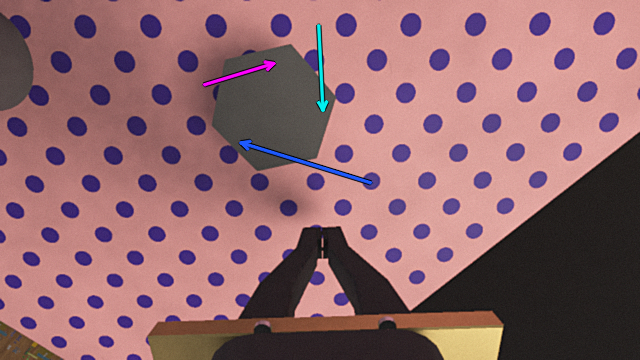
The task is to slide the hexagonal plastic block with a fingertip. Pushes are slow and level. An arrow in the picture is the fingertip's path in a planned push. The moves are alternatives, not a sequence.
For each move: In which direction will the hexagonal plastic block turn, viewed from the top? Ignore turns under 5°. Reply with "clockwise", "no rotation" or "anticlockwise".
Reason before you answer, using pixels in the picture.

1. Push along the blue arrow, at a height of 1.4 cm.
Center of mass: (278, 110)
Path: (370, 182) to (241, 142)
Looking along the push, its line passes 2.2 cm left of the center of mass.
Pushing on the left turns it clockwise.
Answer: clockwise

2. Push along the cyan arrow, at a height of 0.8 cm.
Center of mass: (278, 110)
Path: (318, 25) to (322, 110)
Looking along the push, its line passes 2.3 cm left of the center of mass.
Pushing on the left turns it clockwise.
Answer: clockwise
